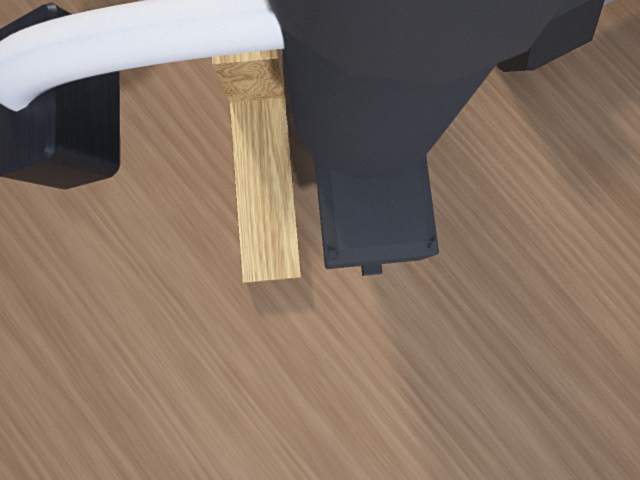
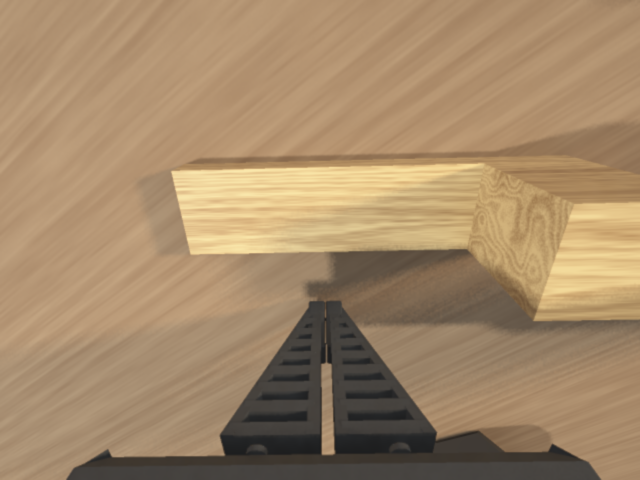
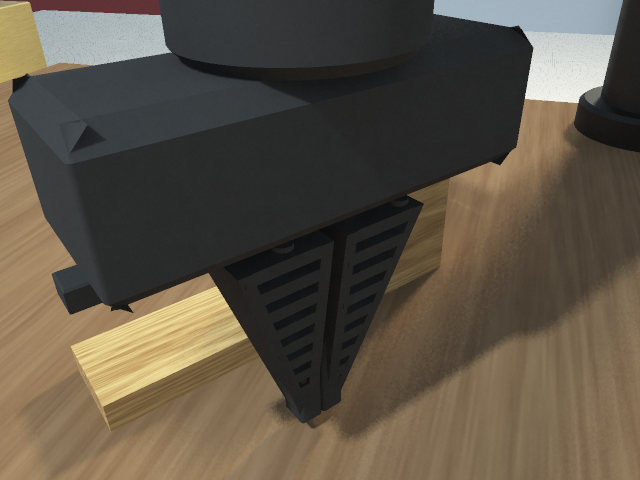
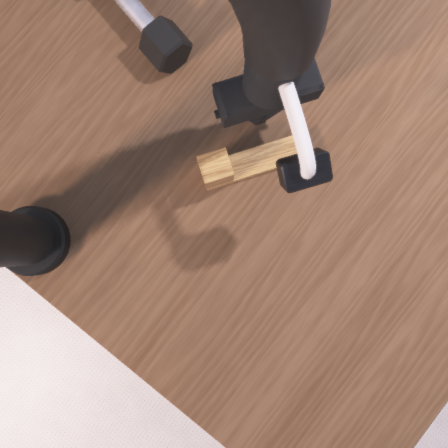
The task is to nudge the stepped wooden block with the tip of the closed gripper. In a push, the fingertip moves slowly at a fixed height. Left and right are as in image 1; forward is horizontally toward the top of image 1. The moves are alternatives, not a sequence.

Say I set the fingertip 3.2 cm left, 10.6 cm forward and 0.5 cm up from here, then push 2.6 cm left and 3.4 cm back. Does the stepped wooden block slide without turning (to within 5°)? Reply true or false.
false

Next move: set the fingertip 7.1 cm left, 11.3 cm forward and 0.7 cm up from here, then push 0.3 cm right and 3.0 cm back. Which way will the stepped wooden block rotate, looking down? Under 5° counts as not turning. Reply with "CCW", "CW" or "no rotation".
no rotation

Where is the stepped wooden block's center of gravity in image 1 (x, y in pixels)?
[256, 110]
